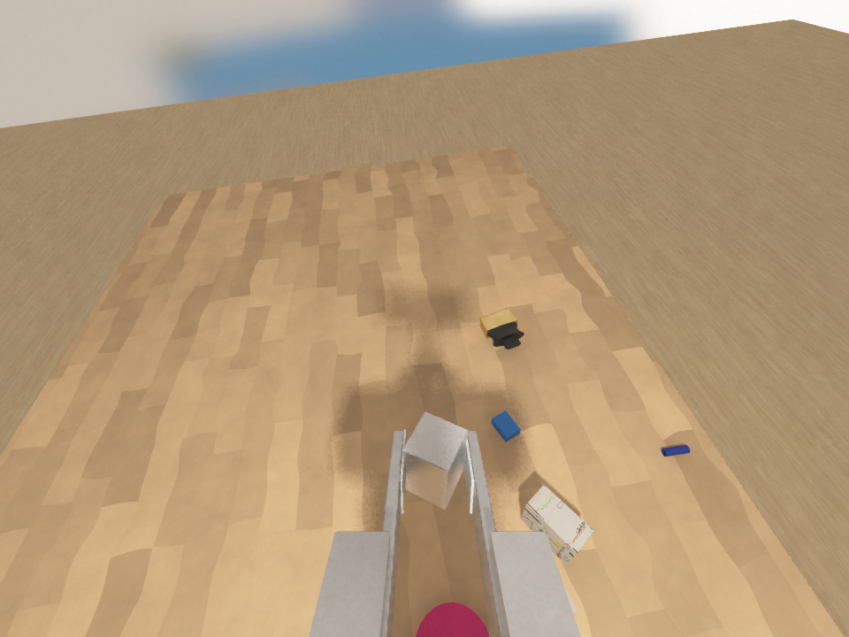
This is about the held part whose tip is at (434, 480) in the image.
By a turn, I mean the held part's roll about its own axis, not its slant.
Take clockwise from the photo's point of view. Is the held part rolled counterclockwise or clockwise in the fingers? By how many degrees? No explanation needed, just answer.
27 degrees clockwise
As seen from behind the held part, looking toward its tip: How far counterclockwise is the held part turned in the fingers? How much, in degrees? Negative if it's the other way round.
-27
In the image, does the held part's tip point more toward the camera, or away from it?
away
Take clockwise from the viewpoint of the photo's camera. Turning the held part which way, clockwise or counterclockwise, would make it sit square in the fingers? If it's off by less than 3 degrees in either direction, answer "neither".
counterclockwise
